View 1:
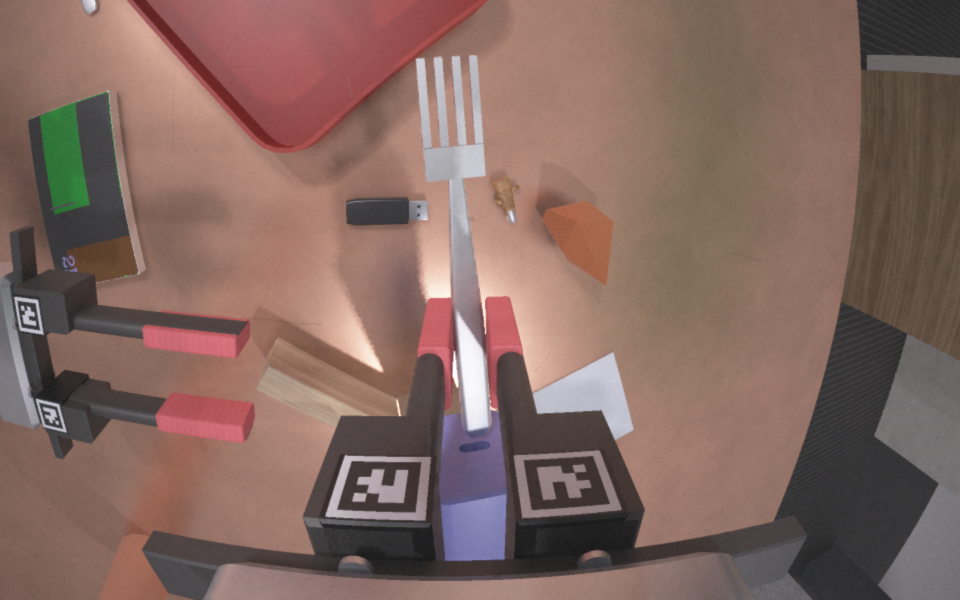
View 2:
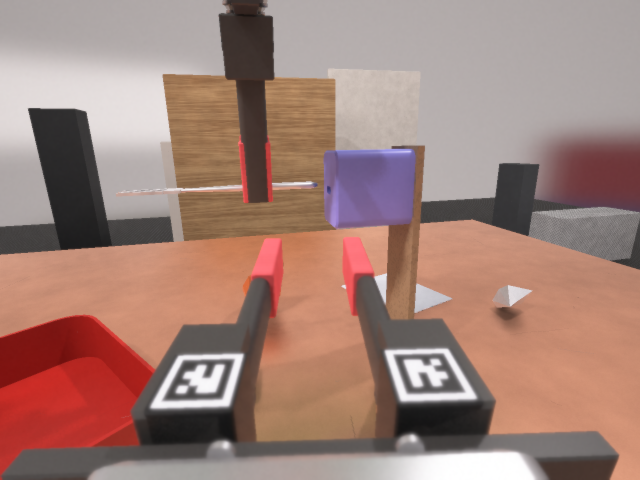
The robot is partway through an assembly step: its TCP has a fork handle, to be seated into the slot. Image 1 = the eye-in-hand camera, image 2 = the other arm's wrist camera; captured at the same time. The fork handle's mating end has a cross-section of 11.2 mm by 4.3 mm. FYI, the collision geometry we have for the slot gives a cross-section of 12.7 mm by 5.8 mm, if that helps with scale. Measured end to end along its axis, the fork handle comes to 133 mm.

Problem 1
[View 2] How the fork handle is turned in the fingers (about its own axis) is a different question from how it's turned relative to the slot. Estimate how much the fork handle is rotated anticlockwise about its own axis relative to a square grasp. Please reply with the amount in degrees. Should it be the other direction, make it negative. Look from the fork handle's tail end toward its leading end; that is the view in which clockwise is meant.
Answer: 13

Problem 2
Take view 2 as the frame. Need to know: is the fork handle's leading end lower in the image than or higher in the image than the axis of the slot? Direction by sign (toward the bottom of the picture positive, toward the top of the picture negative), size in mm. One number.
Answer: -4.4

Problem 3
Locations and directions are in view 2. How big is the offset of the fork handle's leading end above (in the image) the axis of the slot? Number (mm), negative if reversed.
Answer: 4.4

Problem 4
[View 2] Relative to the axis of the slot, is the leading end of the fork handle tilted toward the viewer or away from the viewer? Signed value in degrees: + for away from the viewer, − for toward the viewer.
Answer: 2

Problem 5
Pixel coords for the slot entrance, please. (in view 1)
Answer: (474, 446)

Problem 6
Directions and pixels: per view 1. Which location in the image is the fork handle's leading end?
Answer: (477, 434)

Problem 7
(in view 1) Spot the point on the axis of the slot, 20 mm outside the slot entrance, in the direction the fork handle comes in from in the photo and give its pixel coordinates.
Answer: (472, 405)

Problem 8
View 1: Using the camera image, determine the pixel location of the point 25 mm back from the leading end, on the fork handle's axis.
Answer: (472, 378)

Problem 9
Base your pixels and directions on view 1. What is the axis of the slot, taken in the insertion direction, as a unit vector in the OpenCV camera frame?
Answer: [0.04, 0.94, 0.35]

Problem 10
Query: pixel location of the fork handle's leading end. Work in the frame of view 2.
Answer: (316, 184)

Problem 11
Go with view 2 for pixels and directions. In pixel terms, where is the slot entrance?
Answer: (328, 189)

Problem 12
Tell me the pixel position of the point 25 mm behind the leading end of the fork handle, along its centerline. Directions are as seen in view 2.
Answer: (283, 186)

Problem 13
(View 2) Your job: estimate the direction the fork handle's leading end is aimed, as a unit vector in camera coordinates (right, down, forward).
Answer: [0.97, -0.08, 0.23]

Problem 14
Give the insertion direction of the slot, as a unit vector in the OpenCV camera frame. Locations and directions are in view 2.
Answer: [0.98, -0.07, 0.20]

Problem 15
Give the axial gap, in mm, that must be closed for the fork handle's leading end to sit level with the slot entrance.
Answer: 9.1 mm

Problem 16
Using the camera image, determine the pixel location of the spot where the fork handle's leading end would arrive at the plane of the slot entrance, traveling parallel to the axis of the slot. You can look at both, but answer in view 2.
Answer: (328, 184)

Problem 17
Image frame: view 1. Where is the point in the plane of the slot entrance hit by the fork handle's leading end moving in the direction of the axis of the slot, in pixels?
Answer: (478, 452)

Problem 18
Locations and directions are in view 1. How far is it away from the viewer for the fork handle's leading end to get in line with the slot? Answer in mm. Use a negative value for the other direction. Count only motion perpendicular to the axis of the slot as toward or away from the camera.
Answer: 4.1

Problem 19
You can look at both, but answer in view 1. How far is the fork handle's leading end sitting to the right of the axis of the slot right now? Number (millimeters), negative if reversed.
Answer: 1.5

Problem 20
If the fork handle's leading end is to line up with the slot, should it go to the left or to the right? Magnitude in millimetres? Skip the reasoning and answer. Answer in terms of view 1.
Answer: 1.5 mm left
